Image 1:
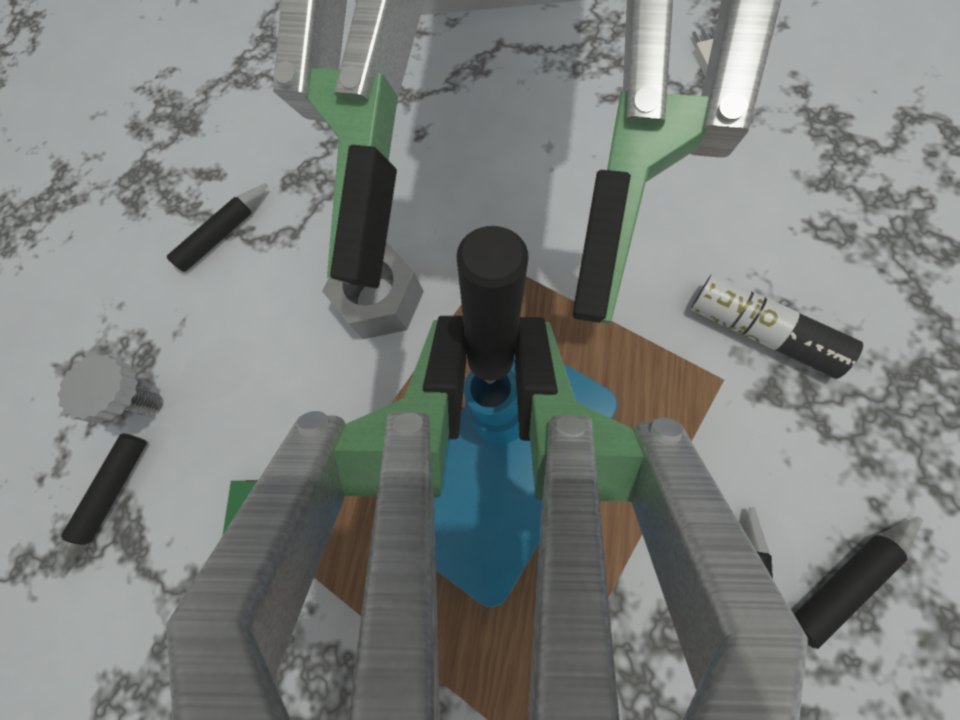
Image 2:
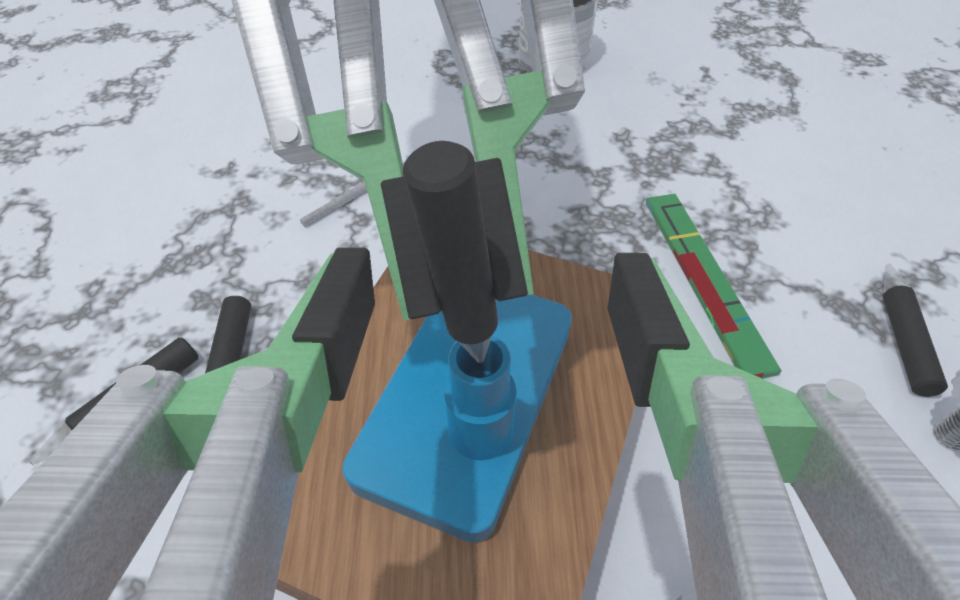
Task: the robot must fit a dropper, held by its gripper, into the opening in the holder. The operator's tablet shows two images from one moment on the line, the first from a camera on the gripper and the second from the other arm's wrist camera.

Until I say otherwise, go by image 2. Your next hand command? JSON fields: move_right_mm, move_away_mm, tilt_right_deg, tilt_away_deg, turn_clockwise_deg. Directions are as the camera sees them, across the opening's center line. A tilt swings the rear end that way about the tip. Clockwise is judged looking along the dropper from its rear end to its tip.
{"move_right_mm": -0.2, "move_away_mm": 1.6, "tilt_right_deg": 5, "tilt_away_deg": 3, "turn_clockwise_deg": 0}
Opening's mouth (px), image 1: (490, 387)
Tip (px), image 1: (490, 380)
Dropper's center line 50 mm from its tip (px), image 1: (491, 296)
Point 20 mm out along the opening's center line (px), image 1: (482, 366)
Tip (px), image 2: (480, 359)
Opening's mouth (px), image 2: (479, 357)
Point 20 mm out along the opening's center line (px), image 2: (478, 309)
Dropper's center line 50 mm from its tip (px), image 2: (451, 223)
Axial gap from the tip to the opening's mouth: 2 mm
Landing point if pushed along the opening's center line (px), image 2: (480, 362)
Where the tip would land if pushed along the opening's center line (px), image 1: (490, 381)
